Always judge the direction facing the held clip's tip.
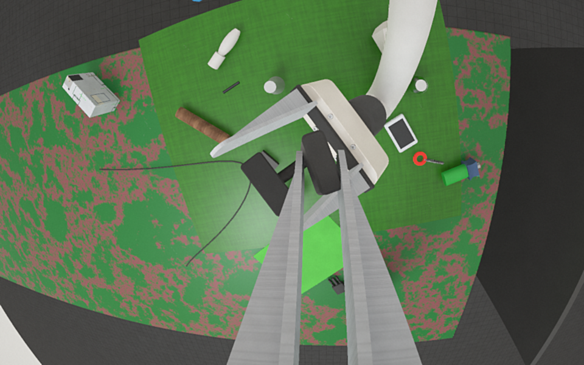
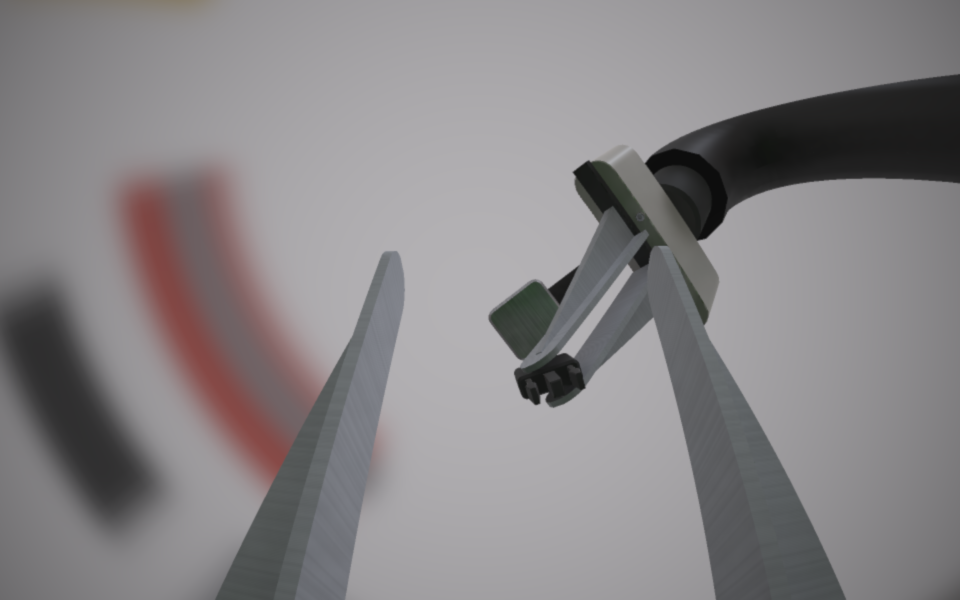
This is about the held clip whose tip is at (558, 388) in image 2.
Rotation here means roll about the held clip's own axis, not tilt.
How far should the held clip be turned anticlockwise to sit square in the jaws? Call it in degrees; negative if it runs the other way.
19
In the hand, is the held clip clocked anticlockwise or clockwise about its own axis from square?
clockwise
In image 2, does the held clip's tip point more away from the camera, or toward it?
toward
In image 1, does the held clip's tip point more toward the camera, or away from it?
away
